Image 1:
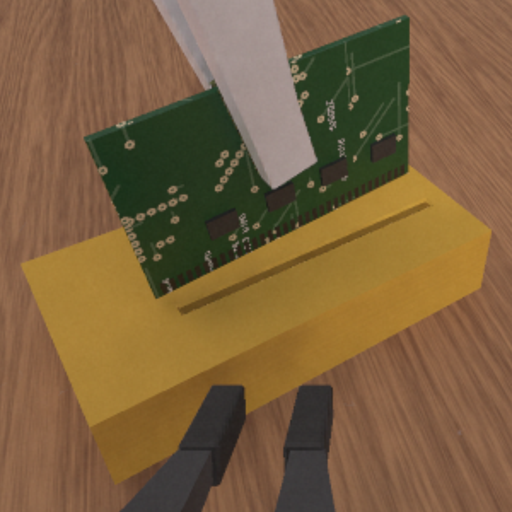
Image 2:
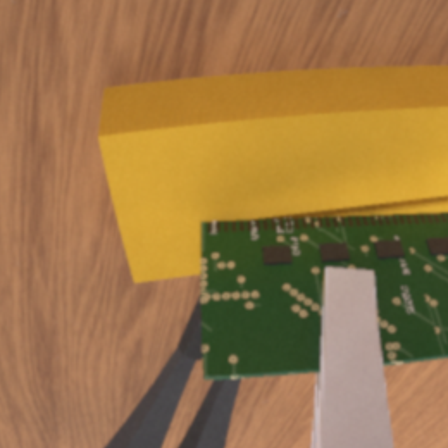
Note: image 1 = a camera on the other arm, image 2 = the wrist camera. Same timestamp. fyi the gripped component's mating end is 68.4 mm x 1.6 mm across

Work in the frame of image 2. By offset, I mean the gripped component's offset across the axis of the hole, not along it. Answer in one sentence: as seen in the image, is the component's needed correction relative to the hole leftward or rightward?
Its needed correction is rightward.
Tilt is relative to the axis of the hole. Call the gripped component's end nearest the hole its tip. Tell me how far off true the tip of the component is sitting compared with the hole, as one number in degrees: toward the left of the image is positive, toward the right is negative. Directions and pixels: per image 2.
-7°
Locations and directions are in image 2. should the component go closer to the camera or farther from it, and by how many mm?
farther from the camera, 5.6 mm
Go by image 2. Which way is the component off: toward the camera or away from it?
Toward the camera, 5.6 mm.
